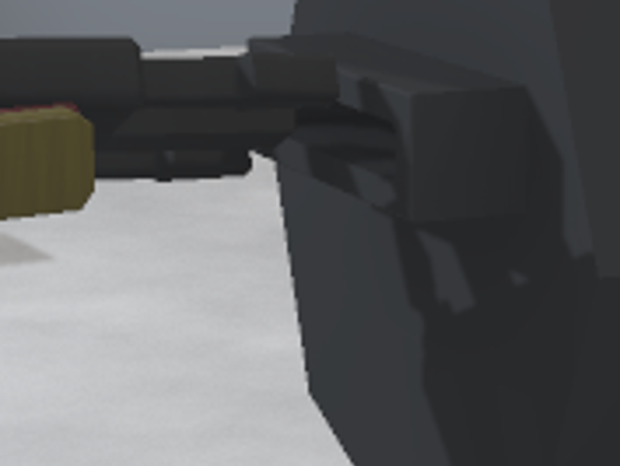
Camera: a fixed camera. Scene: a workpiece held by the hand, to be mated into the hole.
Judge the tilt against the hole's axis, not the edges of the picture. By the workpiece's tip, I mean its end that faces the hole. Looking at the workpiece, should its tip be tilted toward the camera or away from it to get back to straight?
away
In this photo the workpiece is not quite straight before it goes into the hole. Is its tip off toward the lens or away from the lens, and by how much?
Toward the lens, 2°
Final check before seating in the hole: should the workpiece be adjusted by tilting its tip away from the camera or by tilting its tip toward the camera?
It should be adjusted by tilting its tip 2° away from the camera.
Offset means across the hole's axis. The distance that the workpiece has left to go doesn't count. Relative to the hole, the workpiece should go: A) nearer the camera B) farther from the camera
A
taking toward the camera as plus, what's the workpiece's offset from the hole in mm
-3.4 mm
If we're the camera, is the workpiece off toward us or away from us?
away from us
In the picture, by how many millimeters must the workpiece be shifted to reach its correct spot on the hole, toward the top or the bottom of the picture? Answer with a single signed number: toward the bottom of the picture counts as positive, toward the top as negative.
+0.9 mm
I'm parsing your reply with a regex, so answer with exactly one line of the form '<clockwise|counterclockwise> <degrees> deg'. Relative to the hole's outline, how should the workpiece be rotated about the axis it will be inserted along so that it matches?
clockwise 25 deg
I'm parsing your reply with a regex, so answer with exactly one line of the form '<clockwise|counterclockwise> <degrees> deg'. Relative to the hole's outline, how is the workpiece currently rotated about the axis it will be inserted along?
counterclockwise 25 deg
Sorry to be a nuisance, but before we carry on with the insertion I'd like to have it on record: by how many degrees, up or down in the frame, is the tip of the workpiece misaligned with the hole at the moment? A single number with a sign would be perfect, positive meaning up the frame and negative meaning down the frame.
-2°
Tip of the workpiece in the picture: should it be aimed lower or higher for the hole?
higher
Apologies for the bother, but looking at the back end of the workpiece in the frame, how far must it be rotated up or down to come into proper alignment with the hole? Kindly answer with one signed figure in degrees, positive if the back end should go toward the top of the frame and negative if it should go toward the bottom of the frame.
-2°
